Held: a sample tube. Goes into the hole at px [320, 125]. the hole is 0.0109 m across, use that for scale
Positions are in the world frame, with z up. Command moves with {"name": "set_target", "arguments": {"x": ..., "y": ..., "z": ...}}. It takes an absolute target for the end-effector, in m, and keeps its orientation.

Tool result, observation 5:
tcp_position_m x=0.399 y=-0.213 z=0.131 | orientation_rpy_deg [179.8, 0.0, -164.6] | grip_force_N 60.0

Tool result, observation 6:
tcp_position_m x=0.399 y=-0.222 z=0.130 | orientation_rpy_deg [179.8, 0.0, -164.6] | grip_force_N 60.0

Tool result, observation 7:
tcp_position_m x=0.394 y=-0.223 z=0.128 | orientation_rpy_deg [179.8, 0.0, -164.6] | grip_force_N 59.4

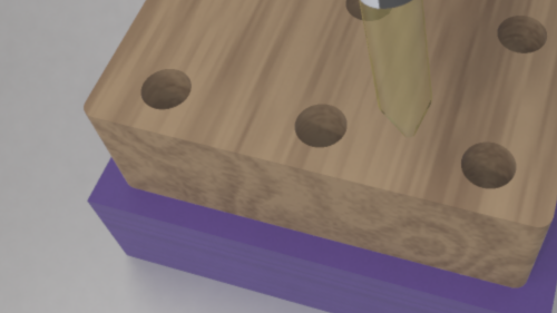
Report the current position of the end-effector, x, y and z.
x=0.394 y=-0.223 z=0.128

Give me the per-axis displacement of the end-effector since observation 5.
x=-0.005 y=-0.010 z=-0.003

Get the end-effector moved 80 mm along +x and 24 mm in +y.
{"name": "set_target", "arguments": {"x": 0.474, "y": -0.199, "z": 0.128}}
